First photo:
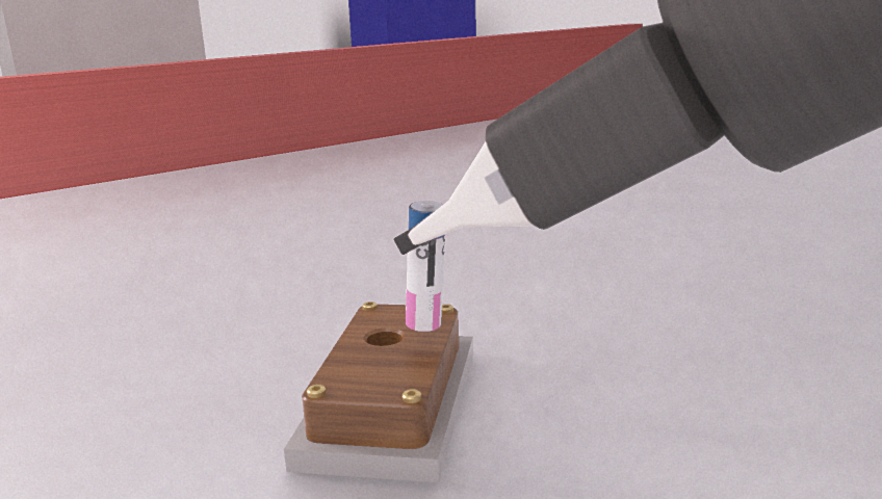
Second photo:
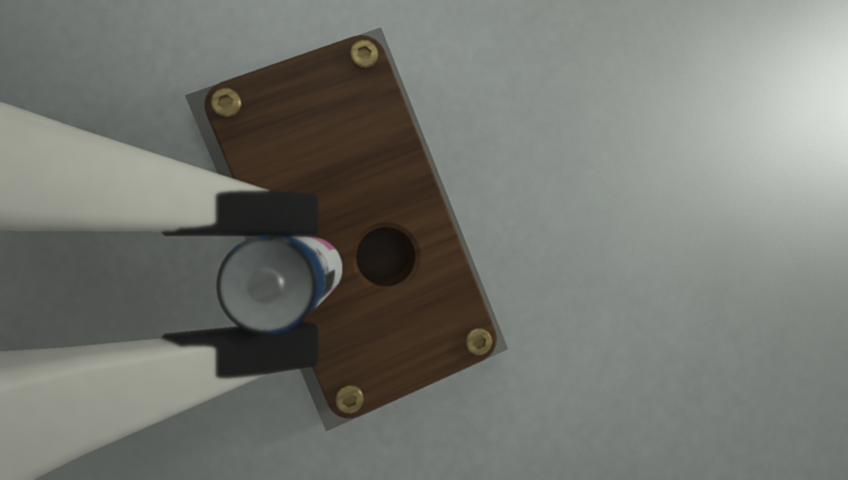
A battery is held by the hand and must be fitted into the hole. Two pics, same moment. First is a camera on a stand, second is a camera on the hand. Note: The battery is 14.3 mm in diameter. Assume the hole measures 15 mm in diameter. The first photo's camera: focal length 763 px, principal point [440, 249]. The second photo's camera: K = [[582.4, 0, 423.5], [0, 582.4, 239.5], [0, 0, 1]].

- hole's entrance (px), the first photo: [384, 336]
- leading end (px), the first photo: [423, 323]
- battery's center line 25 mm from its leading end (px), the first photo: [425, 266]
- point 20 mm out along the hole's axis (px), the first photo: [381, 292]
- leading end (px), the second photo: [310, 268]
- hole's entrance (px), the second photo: [386, 256]
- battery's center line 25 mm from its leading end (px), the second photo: [293, 274]
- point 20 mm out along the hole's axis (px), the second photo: [395, 259]
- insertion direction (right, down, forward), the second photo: [-0.16, 0.00, 0.99]
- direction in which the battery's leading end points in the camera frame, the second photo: [-0.07, 0.00, 1.00]
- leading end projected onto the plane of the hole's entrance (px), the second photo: [311, 266]
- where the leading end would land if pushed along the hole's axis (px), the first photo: [424, 343]
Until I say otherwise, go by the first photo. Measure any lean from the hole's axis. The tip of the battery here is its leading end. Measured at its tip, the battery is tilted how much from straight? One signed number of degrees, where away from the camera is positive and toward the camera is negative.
+3°
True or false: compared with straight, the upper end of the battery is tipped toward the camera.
True
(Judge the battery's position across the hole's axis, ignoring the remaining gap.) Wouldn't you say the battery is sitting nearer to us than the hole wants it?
Yes
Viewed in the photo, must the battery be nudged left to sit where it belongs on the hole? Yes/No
Yes
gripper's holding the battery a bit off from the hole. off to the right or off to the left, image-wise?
to the right
